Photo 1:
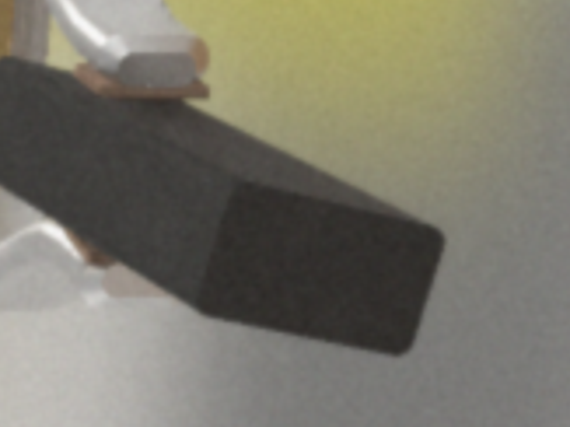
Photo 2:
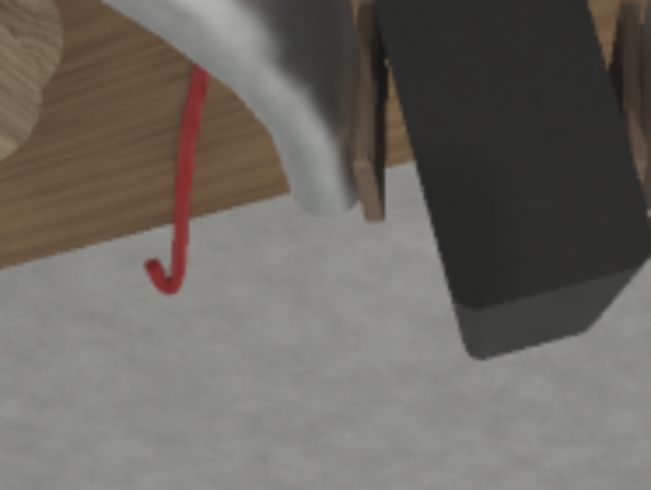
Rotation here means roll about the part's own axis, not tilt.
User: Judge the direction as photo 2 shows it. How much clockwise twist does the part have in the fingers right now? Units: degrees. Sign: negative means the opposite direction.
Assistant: -15
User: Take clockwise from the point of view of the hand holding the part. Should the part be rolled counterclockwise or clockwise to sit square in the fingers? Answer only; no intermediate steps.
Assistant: Clockwise
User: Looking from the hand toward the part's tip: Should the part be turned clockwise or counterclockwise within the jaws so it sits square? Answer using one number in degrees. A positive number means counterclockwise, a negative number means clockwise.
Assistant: -15
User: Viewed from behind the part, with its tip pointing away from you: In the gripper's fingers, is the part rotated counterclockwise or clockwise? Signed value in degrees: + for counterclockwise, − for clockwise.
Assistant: 15
